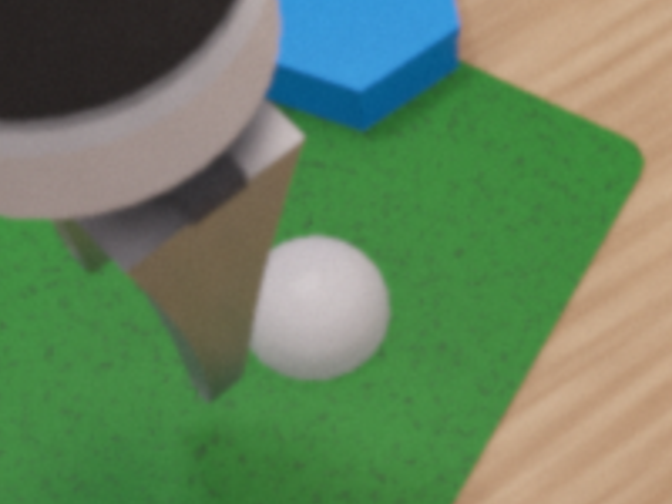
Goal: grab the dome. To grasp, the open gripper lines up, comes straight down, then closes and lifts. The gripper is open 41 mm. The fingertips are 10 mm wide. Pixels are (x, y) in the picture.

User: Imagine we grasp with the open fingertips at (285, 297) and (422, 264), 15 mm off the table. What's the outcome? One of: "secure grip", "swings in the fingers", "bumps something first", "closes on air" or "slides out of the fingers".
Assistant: bumps something first
